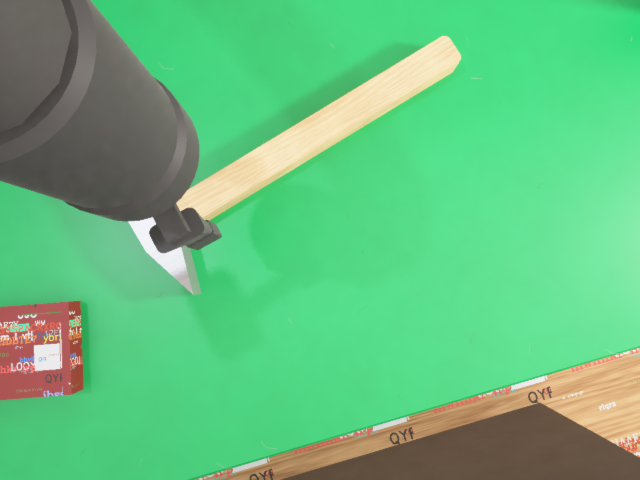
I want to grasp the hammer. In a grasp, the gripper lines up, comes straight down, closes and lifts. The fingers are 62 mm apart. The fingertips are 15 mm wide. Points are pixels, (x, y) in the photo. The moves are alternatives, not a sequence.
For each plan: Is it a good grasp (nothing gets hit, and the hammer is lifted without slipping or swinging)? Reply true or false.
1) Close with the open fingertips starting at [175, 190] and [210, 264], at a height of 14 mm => true
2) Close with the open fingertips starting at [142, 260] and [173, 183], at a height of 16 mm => true
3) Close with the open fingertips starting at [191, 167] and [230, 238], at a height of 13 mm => true
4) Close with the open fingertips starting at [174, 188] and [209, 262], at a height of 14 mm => true
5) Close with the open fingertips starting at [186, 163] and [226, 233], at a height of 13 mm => true
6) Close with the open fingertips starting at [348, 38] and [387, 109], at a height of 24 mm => false
